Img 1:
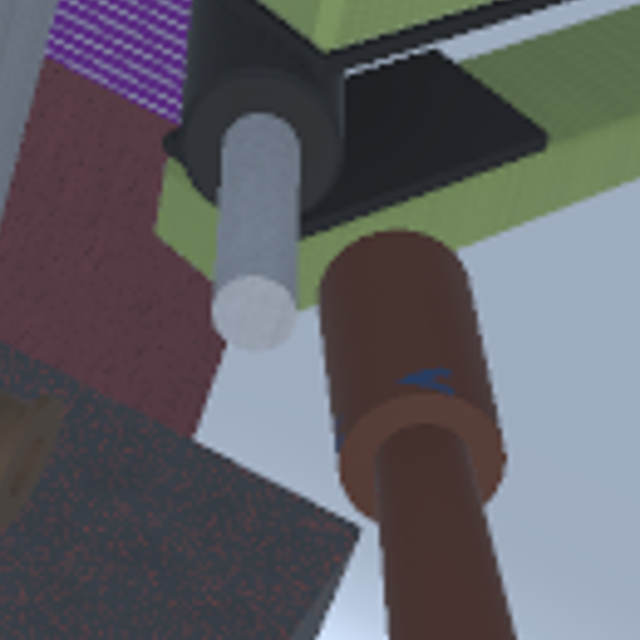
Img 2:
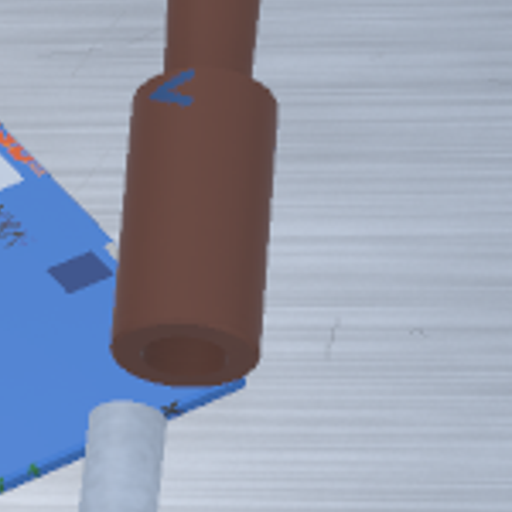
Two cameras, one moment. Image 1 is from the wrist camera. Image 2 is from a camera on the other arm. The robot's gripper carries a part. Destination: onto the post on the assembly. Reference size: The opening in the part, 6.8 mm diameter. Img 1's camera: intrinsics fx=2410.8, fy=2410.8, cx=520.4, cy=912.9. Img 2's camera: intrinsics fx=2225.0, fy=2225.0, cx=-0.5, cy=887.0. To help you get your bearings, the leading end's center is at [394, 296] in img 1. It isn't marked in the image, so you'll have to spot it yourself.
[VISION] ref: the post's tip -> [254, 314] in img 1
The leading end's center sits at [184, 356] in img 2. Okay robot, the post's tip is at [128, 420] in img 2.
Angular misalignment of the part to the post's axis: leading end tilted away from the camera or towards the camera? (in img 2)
away
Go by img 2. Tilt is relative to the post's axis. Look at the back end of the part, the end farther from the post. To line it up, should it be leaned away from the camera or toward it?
Away
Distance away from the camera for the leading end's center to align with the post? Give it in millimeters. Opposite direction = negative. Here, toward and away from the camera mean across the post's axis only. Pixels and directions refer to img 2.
9.9
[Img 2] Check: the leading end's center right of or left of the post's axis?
right
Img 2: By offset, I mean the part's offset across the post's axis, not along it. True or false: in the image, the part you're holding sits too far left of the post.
False
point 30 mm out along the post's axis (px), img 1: [244, 550]
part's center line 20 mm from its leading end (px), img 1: [420, 455]
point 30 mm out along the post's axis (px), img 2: [163, 105]
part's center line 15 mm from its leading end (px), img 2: [199, 179]
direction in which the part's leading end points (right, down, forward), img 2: [-0.09, 0.97, -0.21]
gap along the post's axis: 0.5 mm
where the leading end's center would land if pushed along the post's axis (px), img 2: [183, 363]
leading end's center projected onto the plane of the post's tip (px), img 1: [394, 292]
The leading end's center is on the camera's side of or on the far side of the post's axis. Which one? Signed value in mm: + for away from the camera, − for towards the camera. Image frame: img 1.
-2.0
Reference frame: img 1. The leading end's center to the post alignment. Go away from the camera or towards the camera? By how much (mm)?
away, 2.0 mm
